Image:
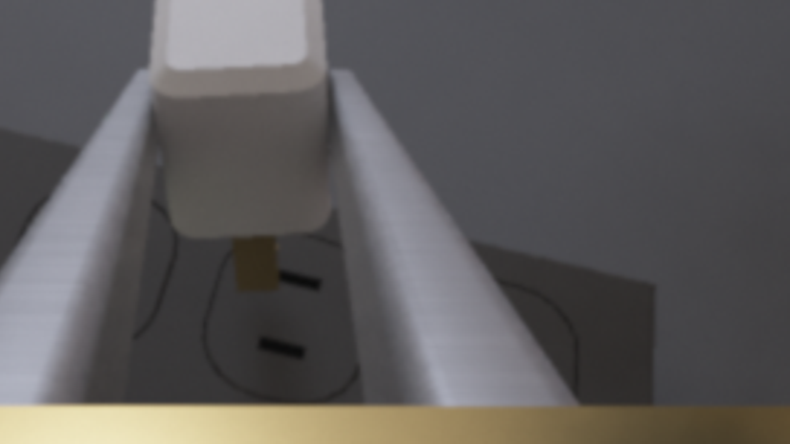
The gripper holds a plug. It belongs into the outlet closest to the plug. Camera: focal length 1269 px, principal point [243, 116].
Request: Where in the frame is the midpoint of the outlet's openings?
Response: [290, 313]
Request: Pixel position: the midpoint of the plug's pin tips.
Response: [258, 257]
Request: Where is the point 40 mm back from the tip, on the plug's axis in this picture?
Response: [240, 53]
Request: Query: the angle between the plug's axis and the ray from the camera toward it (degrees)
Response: 42.3 degrees
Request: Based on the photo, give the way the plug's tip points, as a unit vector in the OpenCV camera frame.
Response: [0.07, 0.75, 0.66]
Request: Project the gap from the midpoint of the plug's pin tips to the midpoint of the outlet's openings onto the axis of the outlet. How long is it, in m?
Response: 0.007 m
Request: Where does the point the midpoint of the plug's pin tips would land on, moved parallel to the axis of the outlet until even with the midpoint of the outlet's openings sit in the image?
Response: [254, 283]
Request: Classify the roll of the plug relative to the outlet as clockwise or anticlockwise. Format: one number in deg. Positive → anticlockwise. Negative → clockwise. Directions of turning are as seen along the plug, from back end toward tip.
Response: 13.3
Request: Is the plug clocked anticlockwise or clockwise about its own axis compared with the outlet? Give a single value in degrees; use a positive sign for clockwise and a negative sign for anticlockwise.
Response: -13.3
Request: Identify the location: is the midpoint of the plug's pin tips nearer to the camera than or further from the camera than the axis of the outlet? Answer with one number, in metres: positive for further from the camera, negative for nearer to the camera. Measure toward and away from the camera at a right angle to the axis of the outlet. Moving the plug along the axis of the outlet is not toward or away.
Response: 0.004
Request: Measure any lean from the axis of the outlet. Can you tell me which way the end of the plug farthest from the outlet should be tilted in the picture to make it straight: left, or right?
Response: Right
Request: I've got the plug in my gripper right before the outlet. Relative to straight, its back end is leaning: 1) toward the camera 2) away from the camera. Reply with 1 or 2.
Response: 2
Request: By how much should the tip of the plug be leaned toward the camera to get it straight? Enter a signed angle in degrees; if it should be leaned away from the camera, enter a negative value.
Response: -6.2°
